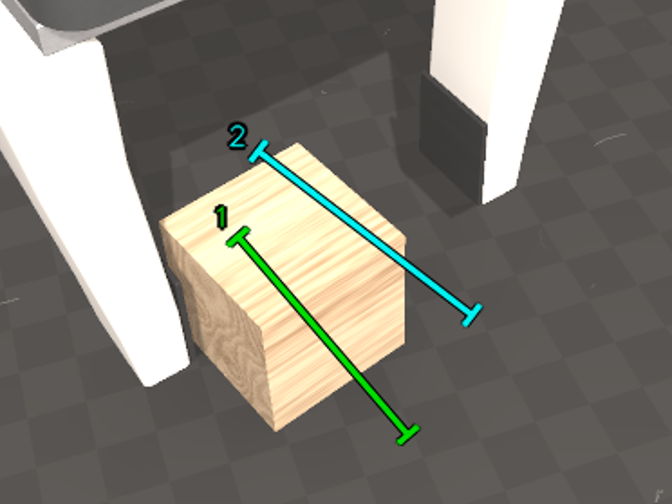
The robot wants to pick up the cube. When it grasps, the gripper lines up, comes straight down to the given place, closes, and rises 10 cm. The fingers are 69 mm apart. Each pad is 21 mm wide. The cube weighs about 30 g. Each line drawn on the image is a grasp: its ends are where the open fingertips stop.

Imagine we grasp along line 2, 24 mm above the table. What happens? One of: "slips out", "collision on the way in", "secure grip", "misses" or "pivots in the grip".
secure grip
